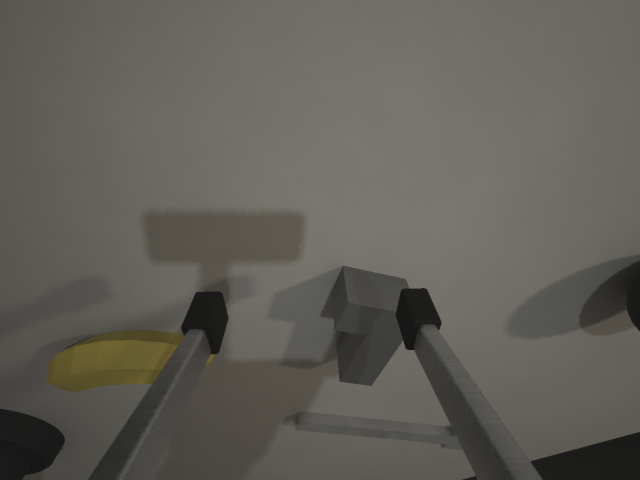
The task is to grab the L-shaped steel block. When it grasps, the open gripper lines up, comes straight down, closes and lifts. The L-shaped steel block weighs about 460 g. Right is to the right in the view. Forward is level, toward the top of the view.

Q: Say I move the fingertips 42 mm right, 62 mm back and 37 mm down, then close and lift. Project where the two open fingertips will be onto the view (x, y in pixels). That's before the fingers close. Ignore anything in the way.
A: [326, 329] and [436, 327]

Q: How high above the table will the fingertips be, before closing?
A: 17 mm

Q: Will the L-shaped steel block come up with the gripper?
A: Yes

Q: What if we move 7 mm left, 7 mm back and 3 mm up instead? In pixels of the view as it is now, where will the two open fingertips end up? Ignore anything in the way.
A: [208, 323] and [378, 319]

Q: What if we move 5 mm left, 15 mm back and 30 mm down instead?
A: [234, 281] and [369, 279]

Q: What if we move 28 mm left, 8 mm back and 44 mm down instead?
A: [193, 254] and [323, 253]

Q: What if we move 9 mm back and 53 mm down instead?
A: [250, 244] and [372, 242]

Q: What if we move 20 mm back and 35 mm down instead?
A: [247, 282] and [376, 280]

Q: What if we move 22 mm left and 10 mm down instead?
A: [178, 289] and [340, 286]

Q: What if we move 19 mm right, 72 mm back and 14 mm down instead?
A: [288, 374] and [407, 371]
